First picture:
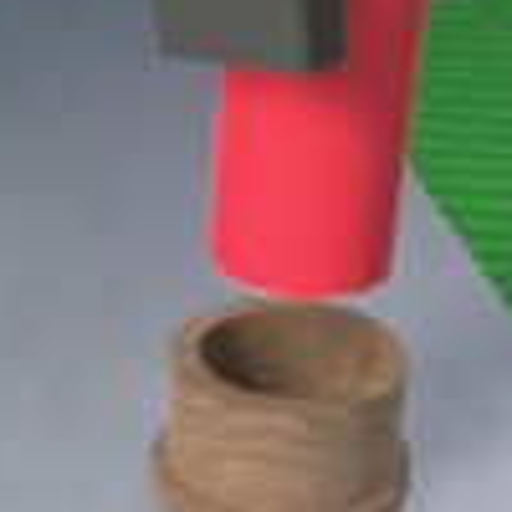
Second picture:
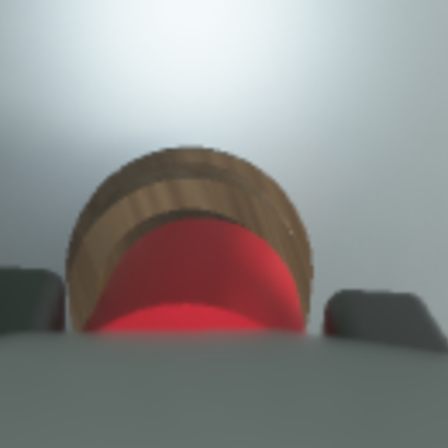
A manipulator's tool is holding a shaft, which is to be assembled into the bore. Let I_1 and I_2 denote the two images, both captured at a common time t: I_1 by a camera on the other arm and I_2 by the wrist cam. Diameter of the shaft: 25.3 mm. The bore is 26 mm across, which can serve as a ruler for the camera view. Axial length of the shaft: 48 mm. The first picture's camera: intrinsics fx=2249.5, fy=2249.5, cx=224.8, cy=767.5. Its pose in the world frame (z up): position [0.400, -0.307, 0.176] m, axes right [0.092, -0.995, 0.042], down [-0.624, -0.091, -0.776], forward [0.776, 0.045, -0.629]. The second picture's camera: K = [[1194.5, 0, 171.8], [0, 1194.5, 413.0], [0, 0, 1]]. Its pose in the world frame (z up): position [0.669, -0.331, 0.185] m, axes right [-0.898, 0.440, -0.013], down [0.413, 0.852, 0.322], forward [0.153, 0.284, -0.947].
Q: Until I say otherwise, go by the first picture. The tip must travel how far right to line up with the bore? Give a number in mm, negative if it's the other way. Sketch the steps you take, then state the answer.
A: Tip at (300, 257), bore at (288, 352)
Gap along the axis ≈ 15.8 mm
Pushed straight in, it lands at (293, 360)
Its miss has a component of 5.3 px right
Scale that way ≈ 7.05 px/mm
Offset = 5.3 / 7.05 = 0.8 mm
=> -0.8
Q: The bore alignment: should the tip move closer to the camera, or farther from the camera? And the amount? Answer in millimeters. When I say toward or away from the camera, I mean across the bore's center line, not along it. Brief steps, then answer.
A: The first picture: tip at (300, 257), bore at (288, 352)
The second picture: tip at (200, 317), bore at (189, 300)
Let g be the gap along the axis, d the offset away from the first picture's camera, and s the offset to the right in the first picture
s ≈ 0.7 mm
In the first picture it looks 13.0 mm out along the axis: 0.88 g + 0.48 d = 13.0
In the second picture it looks 1.4 mm across the axis (right is positive): -0.88 d - 0.47 s = 1.4
Solving: g = 15.8 mm, d = -2.0 mm
=> farther, 2.0 mm
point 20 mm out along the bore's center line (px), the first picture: (297, 222)
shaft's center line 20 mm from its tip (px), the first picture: (314, 116)
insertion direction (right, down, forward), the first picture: [-0.04, 0.78, 0.63]
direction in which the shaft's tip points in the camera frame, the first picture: [-0.08, 0.79, 0.61]
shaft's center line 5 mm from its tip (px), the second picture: (199, 326)
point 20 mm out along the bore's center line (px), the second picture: (189, 338)
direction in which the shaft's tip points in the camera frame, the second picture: [0.05, -0.31, 0.95]
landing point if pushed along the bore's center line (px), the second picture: (199, 289)
